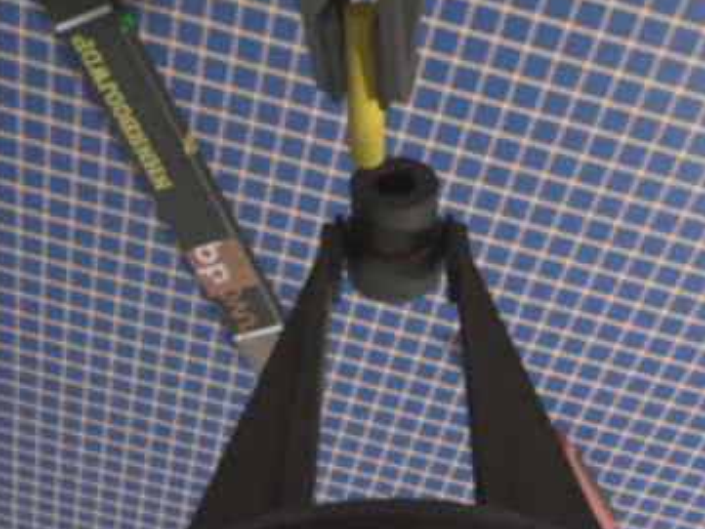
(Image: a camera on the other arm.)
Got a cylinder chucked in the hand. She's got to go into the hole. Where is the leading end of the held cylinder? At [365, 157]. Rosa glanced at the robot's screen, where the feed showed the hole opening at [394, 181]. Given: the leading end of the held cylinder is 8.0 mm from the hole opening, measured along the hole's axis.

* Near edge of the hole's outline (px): [394, 193]
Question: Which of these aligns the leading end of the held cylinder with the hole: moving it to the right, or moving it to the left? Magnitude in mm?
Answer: Right, 5.3 mm
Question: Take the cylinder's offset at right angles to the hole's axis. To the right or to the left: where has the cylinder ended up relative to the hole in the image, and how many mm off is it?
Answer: To the left, 5.3 mm
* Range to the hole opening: 14.3 cm
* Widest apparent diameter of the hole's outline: 41 px
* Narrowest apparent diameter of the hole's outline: 25 px
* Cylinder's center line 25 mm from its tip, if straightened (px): [362, 31]
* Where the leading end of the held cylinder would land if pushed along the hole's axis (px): [366, 191]
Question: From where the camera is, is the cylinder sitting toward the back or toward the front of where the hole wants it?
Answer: front
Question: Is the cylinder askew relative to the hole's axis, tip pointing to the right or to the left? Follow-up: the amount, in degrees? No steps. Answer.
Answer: Left, 1°
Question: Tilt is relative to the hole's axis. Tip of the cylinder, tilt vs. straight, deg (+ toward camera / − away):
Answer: -2°
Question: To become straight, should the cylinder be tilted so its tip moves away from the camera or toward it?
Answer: It should be tilted so its tip moves toward the camera.
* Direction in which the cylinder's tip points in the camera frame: [-0.02, 0.76, 0.65]
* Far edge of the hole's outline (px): [394, 169]
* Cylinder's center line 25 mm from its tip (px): [364, 34]
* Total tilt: 3°
